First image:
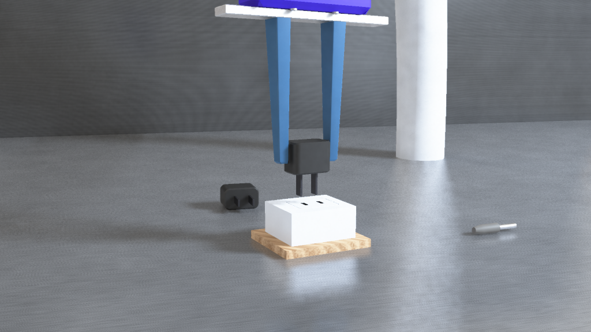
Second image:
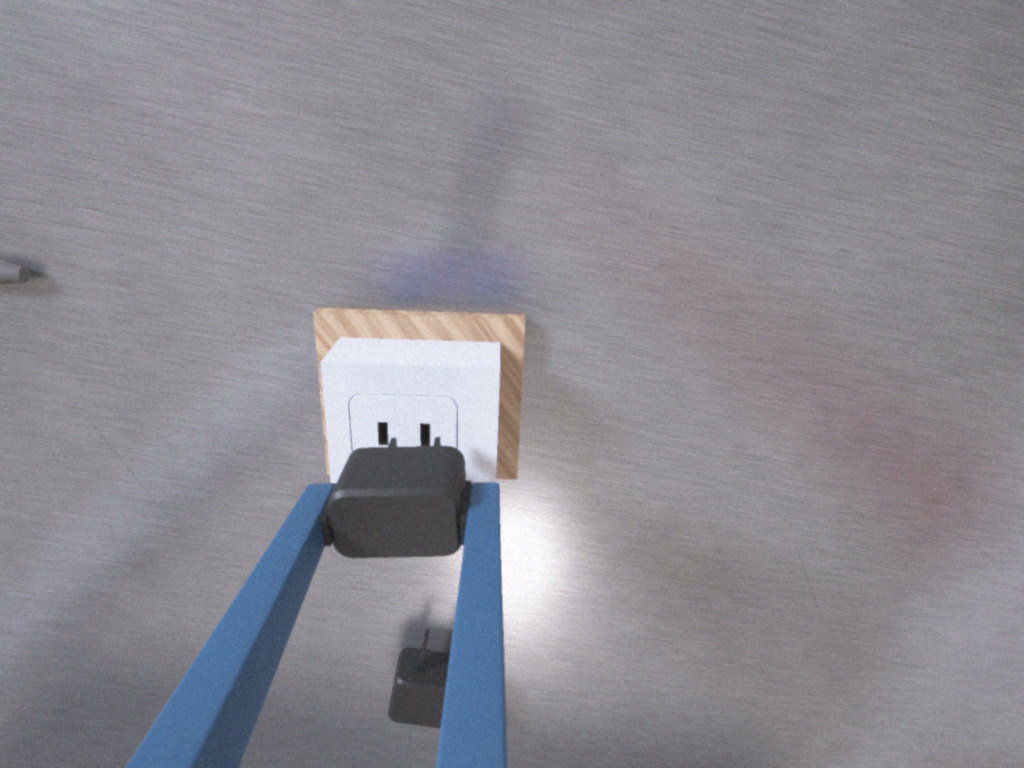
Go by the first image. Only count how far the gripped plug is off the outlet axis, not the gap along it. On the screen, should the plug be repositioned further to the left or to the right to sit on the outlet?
It should be repositioned further to the right.
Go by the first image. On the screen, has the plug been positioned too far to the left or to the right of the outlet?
It has been positioned too far to the left.
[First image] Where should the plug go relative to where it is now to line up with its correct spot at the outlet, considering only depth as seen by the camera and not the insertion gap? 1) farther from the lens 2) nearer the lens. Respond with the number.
1
